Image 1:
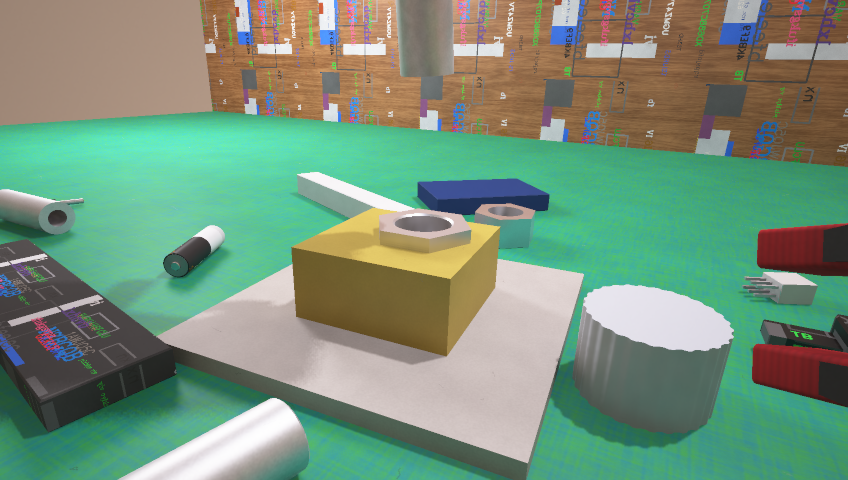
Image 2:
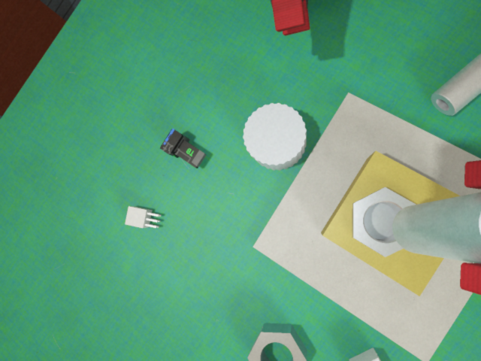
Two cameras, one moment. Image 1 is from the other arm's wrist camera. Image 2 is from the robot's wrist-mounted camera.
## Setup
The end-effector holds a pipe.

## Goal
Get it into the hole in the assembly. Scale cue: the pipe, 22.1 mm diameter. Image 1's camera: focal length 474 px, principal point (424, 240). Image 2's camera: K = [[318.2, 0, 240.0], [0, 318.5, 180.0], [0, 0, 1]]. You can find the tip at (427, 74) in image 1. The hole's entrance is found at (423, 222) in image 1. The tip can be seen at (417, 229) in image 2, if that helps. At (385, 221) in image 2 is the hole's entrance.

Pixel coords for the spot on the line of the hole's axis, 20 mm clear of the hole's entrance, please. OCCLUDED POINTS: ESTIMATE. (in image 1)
(424, 178)

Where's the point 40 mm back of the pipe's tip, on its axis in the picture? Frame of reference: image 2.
(467, 228)

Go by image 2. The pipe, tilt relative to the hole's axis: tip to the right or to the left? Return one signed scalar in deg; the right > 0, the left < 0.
-5

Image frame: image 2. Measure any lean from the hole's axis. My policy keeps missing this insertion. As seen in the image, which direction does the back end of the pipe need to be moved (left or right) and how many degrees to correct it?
Left, 5 degrees

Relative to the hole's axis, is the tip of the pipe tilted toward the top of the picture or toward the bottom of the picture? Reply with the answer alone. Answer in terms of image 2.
down

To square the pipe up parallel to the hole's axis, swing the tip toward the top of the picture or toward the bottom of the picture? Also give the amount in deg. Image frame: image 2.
up, 3 deg

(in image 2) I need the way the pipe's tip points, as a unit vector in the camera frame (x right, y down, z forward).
[0.12, 0.15, 0.98]

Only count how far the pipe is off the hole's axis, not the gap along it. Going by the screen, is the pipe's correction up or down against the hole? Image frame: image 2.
The correction is up on the screen.

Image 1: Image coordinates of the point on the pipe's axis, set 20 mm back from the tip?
(424, 20)

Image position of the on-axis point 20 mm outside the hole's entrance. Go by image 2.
(393, 222)

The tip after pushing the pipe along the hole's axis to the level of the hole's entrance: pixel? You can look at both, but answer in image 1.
(423, 221)

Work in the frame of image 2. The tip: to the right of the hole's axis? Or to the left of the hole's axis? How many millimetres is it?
0 mm

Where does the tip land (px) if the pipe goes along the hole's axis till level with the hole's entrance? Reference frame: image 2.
(385, 224)

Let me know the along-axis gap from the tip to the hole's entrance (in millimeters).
63 mm
